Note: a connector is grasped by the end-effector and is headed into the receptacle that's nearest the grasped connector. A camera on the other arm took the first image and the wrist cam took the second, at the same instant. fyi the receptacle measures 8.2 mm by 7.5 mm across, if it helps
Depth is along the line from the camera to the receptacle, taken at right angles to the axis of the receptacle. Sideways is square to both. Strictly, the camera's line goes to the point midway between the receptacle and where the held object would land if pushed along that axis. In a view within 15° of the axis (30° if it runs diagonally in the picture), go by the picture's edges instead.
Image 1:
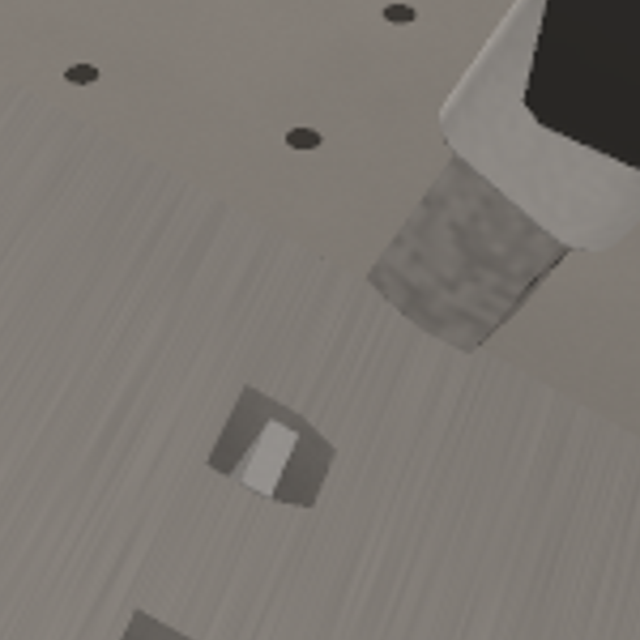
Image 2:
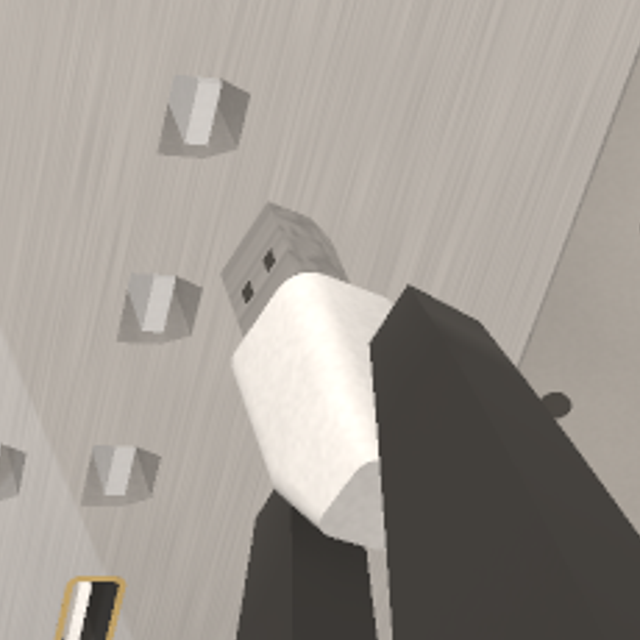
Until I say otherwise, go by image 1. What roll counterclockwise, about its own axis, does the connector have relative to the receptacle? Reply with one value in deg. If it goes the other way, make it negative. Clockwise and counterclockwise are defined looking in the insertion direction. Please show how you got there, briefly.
Across its tip, its midline runs from [399, 250] to [493, 334]
Matched to the receptacle, that would run from [391, 261] to [500, 323]
So it's rolled about 18° clockwise
Answer: -18

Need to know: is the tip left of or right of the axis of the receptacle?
Right
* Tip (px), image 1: [445, 292]
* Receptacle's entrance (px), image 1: [275, 451]
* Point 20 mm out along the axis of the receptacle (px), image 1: [419, 256]
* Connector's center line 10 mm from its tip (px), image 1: [535, 178]
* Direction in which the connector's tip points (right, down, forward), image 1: [-0.28, 0.51, 0.81]
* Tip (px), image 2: [278, 249]
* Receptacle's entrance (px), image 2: [204, 118]
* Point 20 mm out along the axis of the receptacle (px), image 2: [256, 242]
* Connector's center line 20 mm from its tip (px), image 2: [338, 399]
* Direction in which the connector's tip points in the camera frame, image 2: [-0.26, -0.71, 0.66]
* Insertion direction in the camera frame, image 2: [-0.27, -0.69, 0.68]
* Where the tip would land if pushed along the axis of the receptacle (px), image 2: [226, 129]
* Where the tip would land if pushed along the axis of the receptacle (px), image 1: [301, 478]
